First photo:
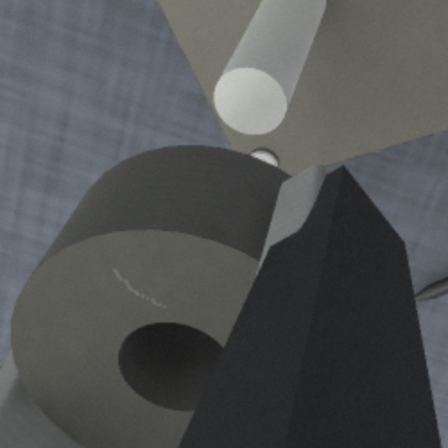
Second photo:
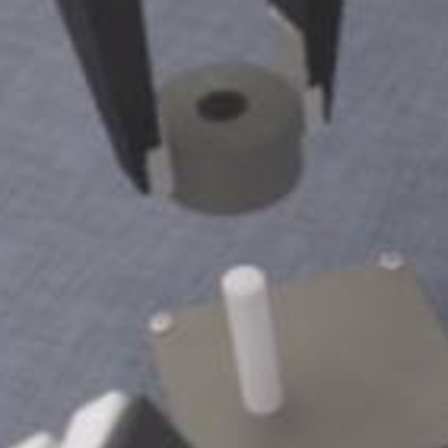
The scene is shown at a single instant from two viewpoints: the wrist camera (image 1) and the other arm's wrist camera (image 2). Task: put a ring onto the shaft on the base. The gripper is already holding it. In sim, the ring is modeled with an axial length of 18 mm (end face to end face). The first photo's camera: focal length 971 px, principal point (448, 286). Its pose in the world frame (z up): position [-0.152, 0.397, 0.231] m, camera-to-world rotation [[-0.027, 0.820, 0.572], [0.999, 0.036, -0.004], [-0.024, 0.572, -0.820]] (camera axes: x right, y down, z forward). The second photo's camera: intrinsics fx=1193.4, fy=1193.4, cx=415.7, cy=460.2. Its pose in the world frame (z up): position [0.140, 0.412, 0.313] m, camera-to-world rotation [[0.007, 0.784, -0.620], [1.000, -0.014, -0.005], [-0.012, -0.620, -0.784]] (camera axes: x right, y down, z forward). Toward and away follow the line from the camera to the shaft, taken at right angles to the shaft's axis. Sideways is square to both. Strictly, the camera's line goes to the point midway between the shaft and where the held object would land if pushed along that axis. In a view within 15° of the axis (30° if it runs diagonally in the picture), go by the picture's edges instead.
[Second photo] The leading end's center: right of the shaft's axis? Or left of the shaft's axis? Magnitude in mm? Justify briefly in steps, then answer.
Leading end at (232, 170), shaft at (243, 280)
Gap along the axis ≈ 38.9 mm
Pushed straight on, it lands at (252, 291)
Its miss has a component of 7.6 px right
Scale that way ≈ 3.85 px/mm
Offset = 7.6 / 3.85 = 2.0 mm
So: right, 2.0 mm
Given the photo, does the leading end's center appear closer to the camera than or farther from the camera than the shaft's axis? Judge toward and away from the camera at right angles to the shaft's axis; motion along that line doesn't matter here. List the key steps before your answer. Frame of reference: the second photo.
The second photo: leading end at (232, 170), shaft at (243, 280)
The first photo: leading end at (214, 271), shaft at (250, 101)
Let g be the gap along the axis, d the offset away from the second photo's camera, and s the offset to the right in the second photo
s ≈ 2.0 mm
In the second photo it looks 25.7 mm out along the axis: 0.74 g + 0.67 d = 25.7
In the first photo it looks 19.9 mm out along the axis: 0.46 g - 0.7 d - 0.55 s = 19.9
Solving: g = 38.8 mm, d = -4.5 mm
So: closer
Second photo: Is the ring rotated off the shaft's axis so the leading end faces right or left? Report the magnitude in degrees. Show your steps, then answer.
Leading end at (232, 170)
10 mm back along its center line: (227, 135)
If it were straight, that would be at (227, 135)
The difference has a component of 0.0 px right
At about 4.41 px/mm, that's 0.0 / 4.41 = 0.0 mm
Its tail end leans asin(0.0 / 10) = 0° that way
So: 0 degrees
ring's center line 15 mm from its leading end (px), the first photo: (183, 350)
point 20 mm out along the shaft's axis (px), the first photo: (221, 164)
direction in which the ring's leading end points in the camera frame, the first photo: [0.02, -0.57, 0.82]
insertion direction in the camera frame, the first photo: [0.02, -0.57, 0.82]
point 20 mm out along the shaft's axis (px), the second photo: (233, 221)
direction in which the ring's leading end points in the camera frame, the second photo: [0.01, 0.62, 0.78]
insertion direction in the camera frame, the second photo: [0.01, 0.62, 0.78]
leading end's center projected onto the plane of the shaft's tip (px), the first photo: (271, 127)
